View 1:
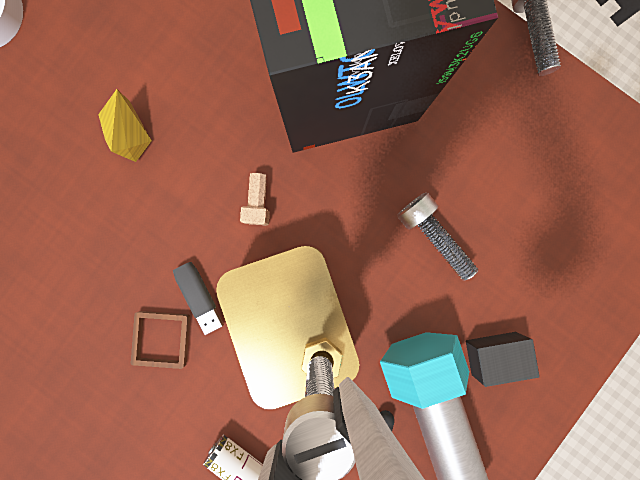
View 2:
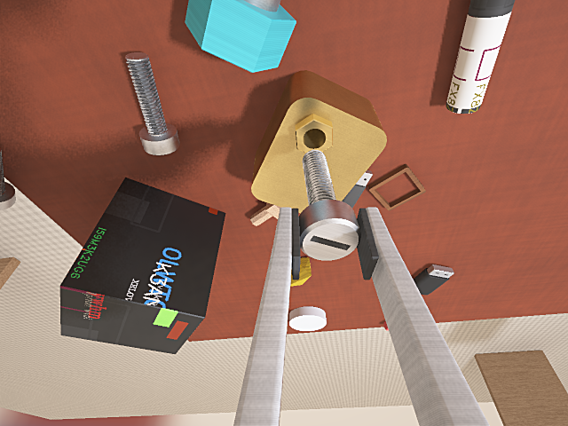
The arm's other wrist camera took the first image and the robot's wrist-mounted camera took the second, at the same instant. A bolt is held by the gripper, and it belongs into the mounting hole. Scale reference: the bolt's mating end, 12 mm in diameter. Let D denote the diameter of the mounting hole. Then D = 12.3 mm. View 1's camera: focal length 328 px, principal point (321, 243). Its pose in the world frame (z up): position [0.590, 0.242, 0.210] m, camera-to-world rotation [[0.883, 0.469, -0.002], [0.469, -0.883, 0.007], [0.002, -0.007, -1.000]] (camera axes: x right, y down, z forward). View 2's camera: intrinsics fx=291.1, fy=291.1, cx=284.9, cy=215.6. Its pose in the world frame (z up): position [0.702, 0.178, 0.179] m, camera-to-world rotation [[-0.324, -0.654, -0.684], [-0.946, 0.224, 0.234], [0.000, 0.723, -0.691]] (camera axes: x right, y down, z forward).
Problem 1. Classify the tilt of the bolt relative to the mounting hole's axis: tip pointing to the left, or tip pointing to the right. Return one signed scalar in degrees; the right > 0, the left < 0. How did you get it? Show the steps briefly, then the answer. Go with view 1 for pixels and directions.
Tip at (319, 368)
50 mm back along its center line: (320, 437)
If it were straight, that would be at (319, 427)
The difference has a component of 1.0 px to the right
At about 3.21 px/mm, that's 1.0 / 3.21 = 0.3 mm
Its rear end leans asin(0.3 / 50) = 0° that way
Answer: 0
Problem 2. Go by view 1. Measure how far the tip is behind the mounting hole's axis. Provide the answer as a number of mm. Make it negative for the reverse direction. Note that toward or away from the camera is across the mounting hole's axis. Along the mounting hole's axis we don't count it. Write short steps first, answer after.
View 1: tip at (319, 368), mounting hole at (321, 362)
View 2: tip at (313, 159), mounting hole at (314, 139)
Let g be the gap along the axis, d the offset away from view 1's camera, and s the offset to the right in view 1
s ≈ -1.0 mm
In view 1 it looks 2.4 mm out along the axis: 0.33 g + 0.94 d + 0.01 s = 2.4
In view 2 it looks 9.8 mm out along the axis: 0.53 g - 0.5 d - 0.68 s = 9.8
Solving: g = 14.7 mm, d = -2.6 mm
Answer: -2.6
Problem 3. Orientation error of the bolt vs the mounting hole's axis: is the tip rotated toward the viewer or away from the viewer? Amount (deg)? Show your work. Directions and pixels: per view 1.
If it were straight, the bolt would be seen about 20° from end-on
It's seen about 24° from end-on
Its rear end leans 24 - 20 = 4° away from the viewer, so its tip points toward the viewer
Answer: Toward, 4 degrees
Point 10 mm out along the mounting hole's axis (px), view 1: (321, 369)
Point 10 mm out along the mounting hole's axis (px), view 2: (315, 149)
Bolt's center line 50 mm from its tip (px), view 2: (328, 231)
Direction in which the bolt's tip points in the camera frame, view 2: [-0.04, -0.69, 0.73]
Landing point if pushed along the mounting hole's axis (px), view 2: (311, 143)
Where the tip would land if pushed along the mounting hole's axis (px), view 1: (319, 357)
